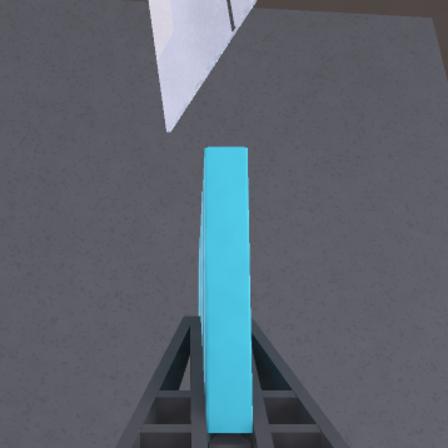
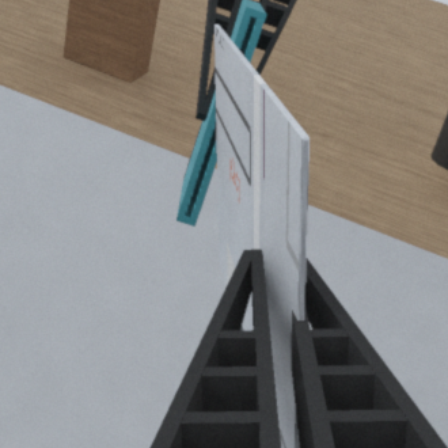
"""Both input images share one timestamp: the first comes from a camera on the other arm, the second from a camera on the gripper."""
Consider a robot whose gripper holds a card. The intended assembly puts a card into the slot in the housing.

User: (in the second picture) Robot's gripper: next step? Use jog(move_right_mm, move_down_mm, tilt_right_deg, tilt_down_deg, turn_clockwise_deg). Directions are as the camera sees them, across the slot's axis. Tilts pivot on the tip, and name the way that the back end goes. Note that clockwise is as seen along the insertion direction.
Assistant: jog(0.0, 0.2, -7, -3, 19)
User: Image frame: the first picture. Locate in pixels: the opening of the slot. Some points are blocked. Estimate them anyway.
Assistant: (217, 222)
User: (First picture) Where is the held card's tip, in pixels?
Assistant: (215, 60)
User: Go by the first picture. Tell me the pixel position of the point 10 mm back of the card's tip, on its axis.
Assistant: (207, 10)
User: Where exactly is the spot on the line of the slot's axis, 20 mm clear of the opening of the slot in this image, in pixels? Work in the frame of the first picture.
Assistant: (216, 110)
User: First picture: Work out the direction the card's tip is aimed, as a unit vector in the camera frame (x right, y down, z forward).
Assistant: [0.13, 0.97, -0.22]
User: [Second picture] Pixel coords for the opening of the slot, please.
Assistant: (219, 121)
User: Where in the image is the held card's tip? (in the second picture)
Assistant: (218, 148)
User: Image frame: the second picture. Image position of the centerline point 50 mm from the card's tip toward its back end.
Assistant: (254, 237)
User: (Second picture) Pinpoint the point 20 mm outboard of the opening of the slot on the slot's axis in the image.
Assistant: (218, 139)
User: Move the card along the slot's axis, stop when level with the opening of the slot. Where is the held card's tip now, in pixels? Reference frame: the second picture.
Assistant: (219, 121)
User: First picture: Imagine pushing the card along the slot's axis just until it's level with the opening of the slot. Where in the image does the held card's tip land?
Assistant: (217, 221)
